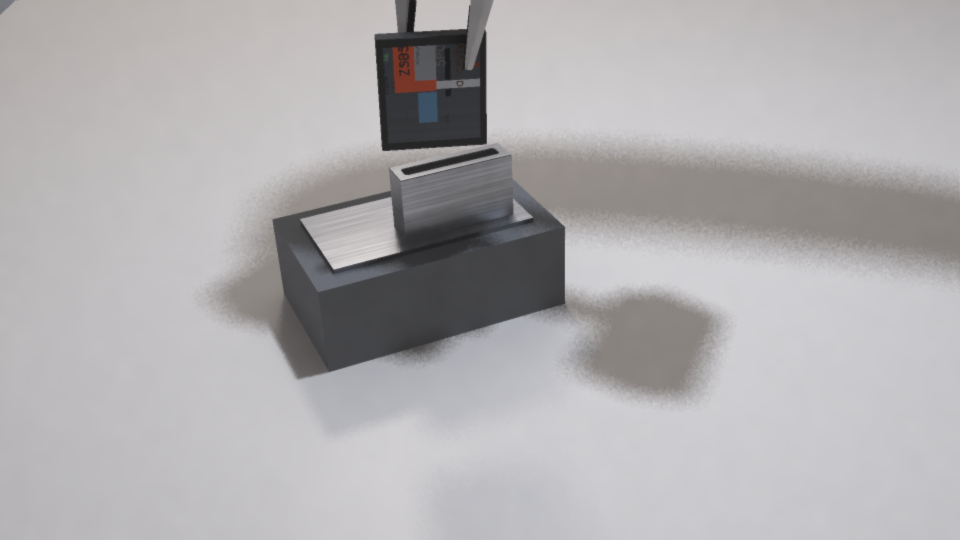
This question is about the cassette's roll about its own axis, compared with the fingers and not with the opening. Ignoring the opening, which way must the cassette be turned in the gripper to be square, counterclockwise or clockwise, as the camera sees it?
It must be turned clockwise in the gripper.
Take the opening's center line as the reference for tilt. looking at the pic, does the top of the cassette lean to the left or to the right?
right
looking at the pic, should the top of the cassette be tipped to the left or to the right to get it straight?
left
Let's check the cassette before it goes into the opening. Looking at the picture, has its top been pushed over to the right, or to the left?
Right
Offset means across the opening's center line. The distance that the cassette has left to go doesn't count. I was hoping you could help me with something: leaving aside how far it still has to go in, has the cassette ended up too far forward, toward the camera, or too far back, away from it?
forward
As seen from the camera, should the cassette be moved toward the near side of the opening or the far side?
far
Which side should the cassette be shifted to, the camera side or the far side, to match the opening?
The far side, 25 mm.
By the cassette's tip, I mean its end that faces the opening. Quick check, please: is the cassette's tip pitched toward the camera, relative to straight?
No
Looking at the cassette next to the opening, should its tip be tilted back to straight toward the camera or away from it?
Its tip should be tilted back toward the camera.
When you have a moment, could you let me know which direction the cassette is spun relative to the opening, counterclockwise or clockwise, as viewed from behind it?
Clockwise
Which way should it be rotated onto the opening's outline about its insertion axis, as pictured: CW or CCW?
CCW
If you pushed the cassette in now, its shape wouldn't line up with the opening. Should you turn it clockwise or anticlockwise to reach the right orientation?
Turn it anticlockwise.
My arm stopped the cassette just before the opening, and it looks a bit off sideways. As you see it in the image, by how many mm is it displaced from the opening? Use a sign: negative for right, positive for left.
+9 mm
